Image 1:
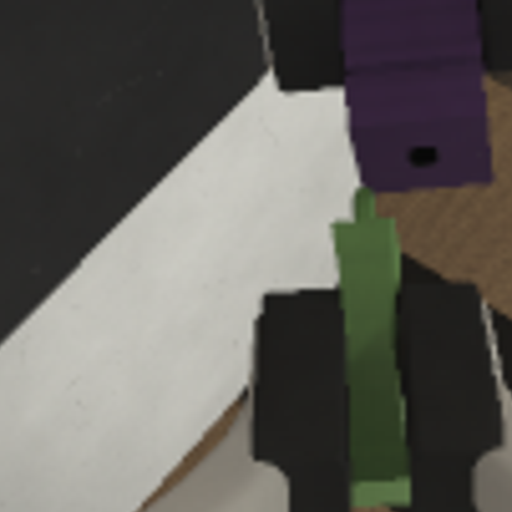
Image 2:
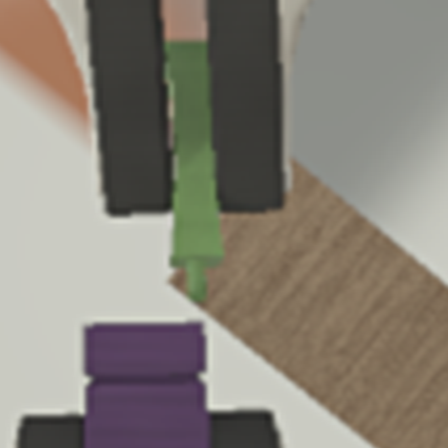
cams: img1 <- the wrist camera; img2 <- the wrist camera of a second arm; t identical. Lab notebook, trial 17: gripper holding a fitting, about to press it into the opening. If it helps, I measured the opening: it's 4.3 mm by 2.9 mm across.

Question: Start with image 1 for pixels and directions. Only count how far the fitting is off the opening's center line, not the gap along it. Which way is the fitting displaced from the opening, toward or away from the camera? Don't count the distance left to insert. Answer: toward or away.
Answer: away
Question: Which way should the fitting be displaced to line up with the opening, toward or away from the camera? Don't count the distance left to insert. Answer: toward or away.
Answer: toward
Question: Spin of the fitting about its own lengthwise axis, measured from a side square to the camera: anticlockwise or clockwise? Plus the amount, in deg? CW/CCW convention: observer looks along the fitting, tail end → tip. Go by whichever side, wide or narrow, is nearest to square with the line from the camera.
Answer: Can't tell exactly from this view: probably between 37° clockwise and 31° anticlockwise. I'd look again from closer, or from another side.
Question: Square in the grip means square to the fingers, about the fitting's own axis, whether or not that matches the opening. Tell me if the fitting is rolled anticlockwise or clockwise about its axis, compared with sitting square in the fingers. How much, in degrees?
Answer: Unclear from this view: probably between 5° clockwise and 63° anticlockwise. I'd look again from closer, or from another side.
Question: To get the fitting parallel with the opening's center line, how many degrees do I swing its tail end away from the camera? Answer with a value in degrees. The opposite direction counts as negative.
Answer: -2
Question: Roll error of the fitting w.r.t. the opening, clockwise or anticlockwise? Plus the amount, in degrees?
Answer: Can't tell exactly from this view: probably between 56° clockwise and 13° anticlockwise. I'd look again from closer, or from another side.
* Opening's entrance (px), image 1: [423, 156]
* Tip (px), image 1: [363, 193]
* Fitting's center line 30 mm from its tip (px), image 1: [379, 455]
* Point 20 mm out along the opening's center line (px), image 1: [435, 324]
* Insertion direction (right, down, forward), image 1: [-0.07, -0.86, 0.51]
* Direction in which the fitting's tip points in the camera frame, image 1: [-0.07, -0.87, 0.48]
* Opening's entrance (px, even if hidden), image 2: [144, 326]
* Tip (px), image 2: [197, 302]
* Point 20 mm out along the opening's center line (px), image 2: [140, 172]
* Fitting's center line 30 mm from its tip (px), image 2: [191, 80]
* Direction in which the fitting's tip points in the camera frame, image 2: [0.03, 0.99, -0.15]
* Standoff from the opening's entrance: 3 mm
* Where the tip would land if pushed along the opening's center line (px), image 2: [197, 325]
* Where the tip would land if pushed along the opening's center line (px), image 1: [362, 169]
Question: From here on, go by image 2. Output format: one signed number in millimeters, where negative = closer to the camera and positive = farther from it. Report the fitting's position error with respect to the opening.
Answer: 2
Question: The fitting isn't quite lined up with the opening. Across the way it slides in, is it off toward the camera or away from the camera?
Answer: away
